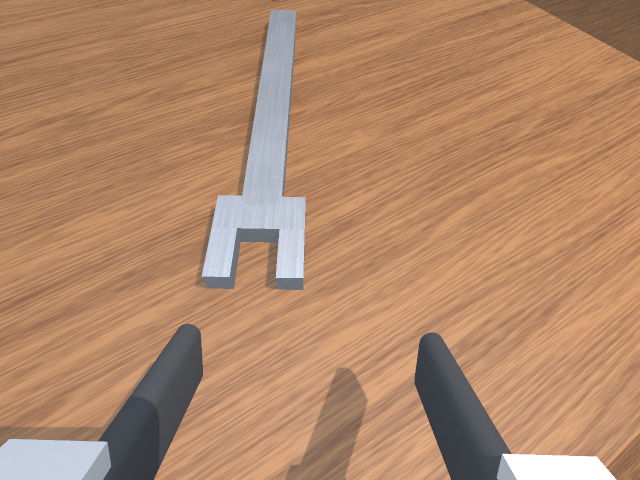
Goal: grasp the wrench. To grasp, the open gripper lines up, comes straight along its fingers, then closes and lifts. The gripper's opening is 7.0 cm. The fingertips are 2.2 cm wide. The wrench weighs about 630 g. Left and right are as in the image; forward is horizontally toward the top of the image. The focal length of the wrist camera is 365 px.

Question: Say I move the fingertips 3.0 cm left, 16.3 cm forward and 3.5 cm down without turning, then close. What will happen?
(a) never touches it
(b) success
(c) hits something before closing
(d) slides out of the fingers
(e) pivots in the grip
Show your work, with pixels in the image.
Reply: Open fingertips: [213, 116] and [321, 121]
Their height above the table: 1.0 cm
Way in: clear.
The fingers overlap it by 1.7 cm from their tips.
Width at the pads: 2.1 cm
Once gripped, the pads press on it head-on.
Weight: about 630 g
Center of mass: [272, 123]
The pads can hold that.
Answer: b

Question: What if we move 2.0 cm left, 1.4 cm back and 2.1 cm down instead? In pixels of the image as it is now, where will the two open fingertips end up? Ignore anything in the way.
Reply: [151, 410] and [350, 417]

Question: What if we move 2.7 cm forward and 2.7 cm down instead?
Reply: [228, 308] and [391, 314]
